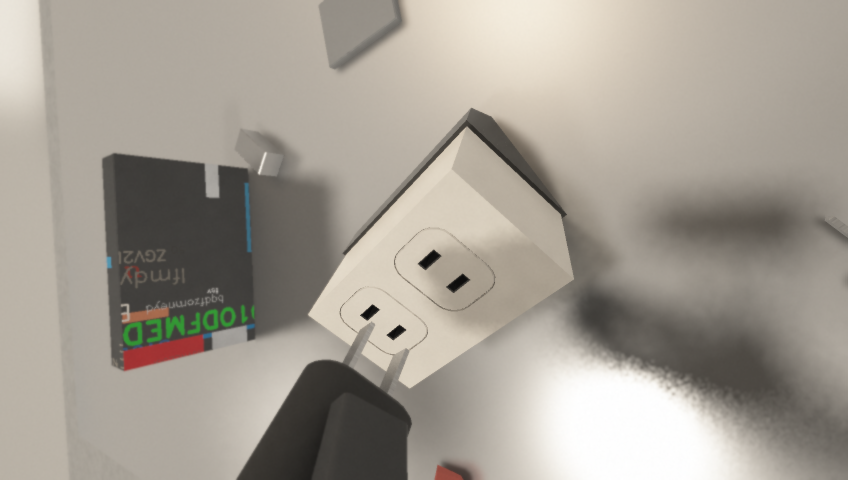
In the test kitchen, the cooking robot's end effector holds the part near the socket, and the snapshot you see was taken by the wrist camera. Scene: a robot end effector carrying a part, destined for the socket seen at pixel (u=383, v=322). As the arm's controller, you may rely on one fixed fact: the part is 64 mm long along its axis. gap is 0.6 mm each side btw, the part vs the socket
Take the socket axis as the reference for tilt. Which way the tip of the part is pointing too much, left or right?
It points too much to the right.
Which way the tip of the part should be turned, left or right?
It should be turned to the left.
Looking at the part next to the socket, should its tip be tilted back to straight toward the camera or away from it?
Its tip should be tilted back away from the camera.
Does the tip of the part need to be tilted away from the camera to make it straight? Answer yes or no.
yes
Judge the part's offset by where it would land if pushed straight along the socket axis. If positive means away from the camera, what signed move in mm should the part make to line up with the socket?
+22 mm
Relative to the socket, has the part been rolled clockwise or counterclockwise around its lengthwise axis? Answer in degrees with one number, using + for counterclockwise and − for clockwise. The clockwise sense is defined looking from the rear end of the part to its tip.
-1
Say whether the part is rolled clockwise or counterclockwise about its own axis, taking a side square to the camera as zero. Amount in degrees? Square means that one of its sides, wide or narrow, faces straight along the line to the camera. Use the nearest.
clockwise, 21 degrees
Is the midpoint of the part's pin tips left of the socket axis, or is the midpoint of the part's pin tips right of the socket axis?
right
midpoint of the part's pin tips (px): [385, 339]
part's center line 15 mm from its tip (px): [364, 383]
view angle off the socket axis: 46 degrees
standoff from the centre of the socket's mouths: 27 mm
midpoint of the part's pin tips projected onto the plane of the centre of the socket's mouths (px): [406, 283]
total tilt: 9 degrees
